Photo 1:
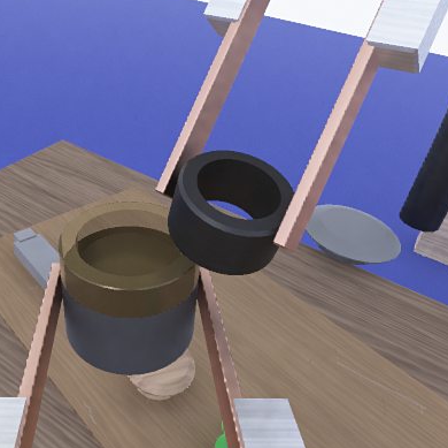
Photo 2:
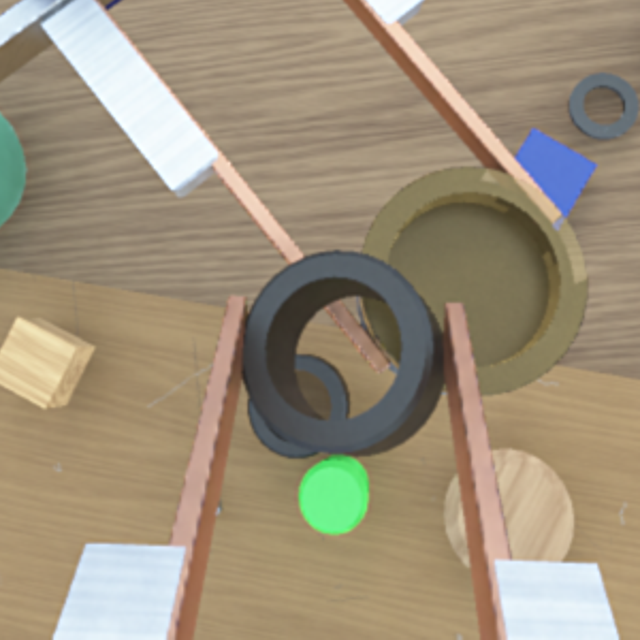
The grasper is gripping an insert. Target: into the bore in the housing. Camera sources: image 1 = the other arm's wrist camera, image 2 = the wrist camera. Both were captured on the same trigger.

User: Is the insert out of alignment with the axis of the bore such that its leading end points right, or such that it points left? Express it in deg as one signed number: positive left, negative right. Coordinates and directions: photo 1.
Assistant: 8.7
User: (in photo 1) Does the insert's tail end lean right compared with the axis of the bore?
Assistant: Yes
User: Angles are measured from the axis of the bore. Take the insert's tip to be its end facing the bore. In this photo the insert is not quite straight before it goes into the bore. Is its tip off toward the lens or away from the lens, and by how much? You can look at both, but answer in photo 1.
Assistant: Away from the lens, 12.3°
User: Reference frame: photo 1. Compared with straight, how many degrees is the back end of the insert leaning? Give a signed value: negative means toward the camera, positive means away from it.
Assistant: -12.3°
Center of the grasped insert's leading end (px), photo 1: (222, 229)
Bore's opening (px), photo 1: (129, 239)
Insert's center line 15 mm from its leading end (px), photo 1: (234, 199)
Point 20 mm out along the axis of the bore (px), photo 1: (129, 192)
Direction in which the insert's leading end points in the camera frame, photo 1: [-0.12, 0.71, 0.69]
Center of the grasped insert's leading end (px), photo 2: (356, 360)
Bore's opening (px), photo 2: (473, 277)
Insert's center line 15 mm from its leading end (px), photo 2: (339, 350)
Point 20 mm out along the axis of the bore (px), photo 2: (486, 265)
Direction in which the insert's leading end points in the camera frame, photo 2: [0.27, 0.36, 0.89]
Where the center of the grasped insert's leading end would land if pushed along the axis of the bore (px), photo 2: (356, 361)
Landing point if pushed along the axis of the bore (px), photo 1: (220, 244)
